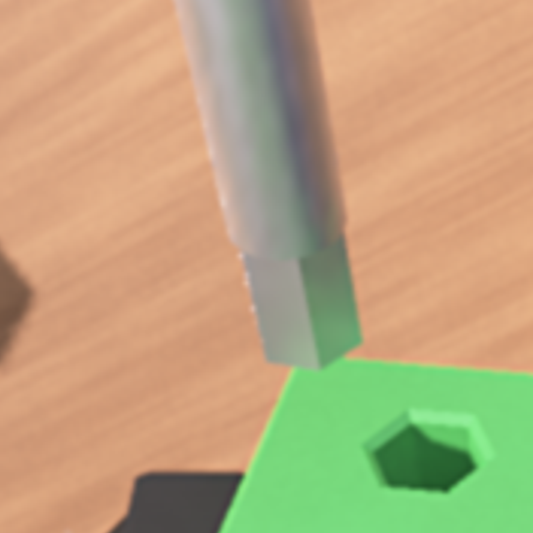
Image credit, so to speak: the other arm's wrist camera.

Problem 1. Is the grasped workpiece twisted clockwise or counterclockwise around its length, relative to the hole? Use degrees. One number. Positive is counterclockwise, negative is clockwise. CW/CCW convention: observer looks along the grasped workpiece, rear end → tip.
-5
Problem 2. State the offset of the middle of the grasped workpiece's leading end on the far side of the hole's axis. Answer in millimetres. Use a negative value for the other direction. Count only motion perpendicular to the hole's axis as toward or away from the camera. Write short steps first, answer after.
Tip at (311, 340), hole at (428, 450)
Gap along the axis ≈ 9.1 mm
Pushed straight in, it lands at (329, 440)
Its miss has a component of 23.3 px away from the camera
Scale that way ≈ 9.14 px/mm
Offset = 23.3 / 9.14 = 2.5 mm
Final answer: 2.5
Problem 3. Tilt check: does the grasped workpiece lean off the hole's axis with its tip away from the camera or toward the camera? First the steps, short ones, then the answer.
Tip at (311, 340)
20 mm back along its center line: (261, 89)
If it were straight, that would be at (265, 79)
The difference has a component of 8.6 px toward the camera
At about 8.48 px/mm, that's 8.6 / 8.48 = 1.0 mm
Its rear end leans asin(1.0 / 20) = 3° that way, so its tip points away from the camera
Final answer: Away
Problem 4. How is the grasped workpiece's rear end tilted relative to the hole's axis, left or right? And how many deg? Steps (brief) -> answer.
Tip at (311, 340)
20 mm back along its center line: (261, 89)
If it were straight, that would be at (265, 79)
The difference has a component of 5.0 px left
At about 16.93 px/mm, that's 5.0 / 16.93 = 0.3 mm
Its rear end leans asin(0.3 / 20) = 1° that way, so its tip points right
Final answer: Left, 1°
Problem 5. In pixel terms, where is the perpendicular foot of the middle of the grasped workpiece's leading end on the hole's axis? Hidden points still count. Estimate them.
(415, 350)
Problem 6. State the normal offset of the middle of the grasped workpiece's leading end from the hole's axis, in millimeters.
7.3 mm
